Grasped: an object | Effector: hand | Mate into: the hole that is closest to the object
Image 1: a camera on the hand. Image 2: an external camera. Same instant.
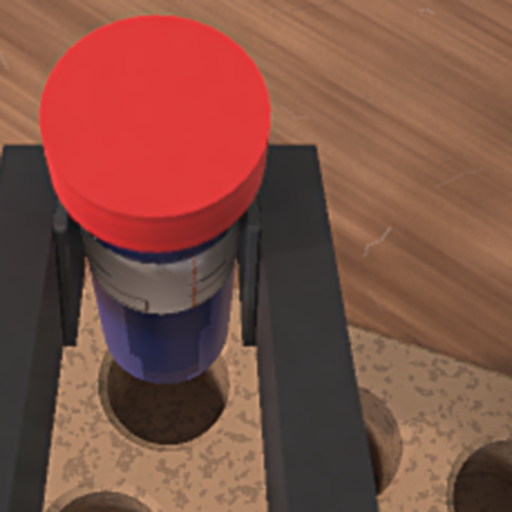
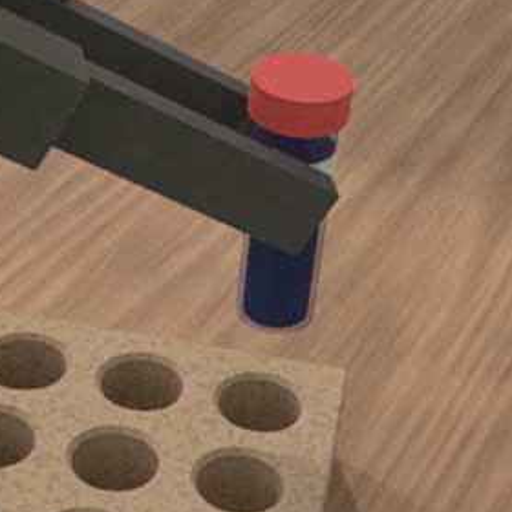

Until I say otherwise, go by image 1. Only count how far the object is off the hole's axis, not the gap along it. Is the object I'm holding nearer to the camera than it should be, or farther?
It's farther than it should be.
